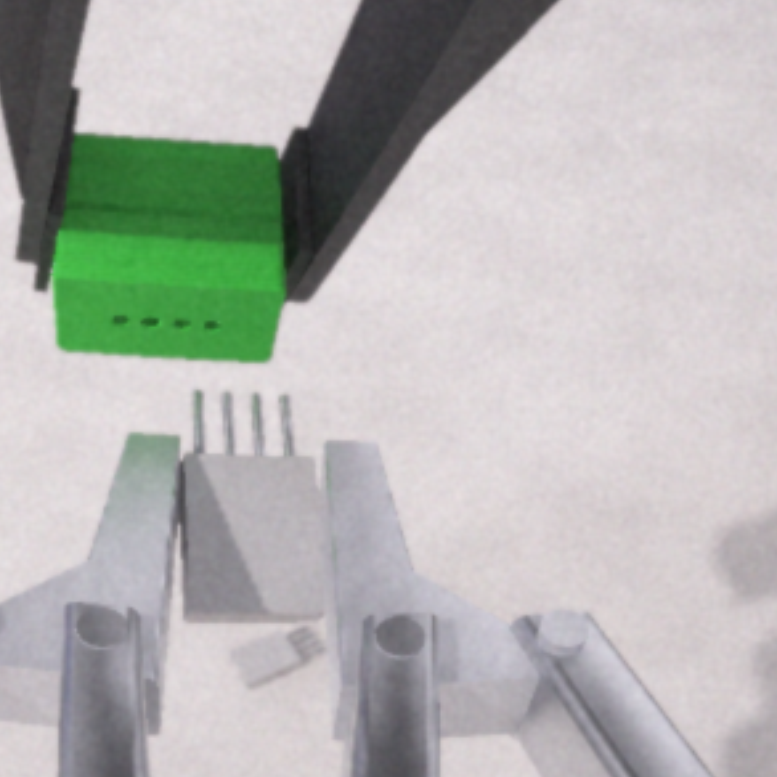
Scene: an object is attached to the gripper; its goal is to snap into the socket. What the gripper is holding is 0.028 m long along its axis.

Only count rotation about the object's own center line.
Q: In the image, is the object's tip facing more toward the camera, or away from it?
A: Away
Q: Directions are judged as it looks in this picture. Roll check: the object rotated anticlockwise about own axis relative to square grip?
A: No
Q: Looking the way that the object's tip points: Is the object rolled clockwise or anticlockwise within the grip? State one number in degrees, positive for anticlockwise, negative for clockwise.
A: -11
